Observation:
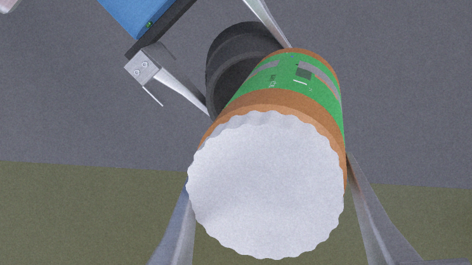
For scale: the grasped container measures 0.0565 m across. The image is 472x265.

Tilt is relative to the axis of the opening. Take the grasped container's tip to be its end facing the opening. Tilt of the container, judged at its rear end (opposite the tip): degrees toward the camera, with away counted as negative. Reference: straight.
13°
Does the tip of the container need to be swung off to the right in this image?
No.
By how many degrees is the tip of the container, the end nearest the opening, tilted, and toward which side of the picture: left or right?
12° to the right
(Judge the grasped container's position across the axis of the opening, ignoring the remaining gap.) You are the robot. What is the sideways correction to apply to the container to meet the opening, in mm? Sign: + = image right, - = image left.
-23.5 mm
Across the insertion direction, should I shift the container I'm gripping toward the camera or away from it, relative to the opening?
I should shift it away from the camera.
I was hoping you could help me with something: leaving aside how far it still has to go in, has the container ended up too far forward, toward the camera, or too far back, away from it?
forward
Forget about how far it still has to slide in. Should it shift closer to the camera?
No
